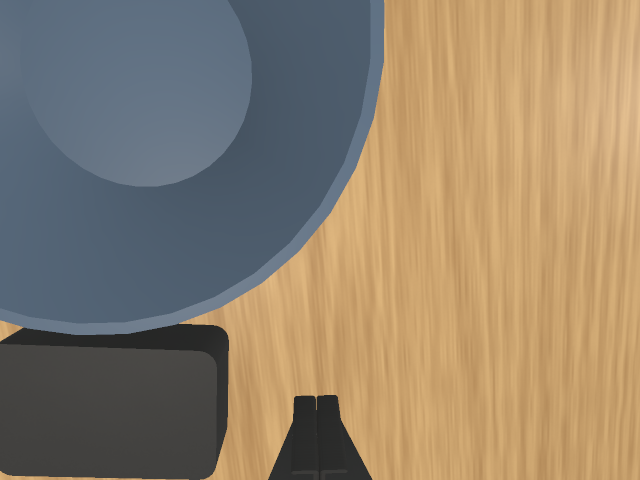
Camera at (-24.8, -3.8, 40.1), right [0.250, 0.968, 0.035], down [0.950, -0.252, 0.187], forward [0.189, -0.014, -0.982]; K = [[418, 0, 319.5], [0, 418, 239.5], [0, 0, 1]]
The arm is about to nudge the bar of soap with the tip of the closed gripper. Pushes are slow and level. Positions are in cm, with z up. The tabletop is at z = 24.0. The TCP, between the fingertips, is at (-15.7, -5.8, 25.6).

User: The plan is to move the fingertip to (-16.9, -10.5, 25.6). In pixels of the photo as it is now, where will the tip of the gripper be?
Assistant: (187, 411)

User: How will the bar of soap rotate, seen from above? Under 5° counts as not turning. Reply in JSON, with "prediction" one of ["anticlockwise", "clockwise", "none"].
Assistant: {"prediction": "none"}
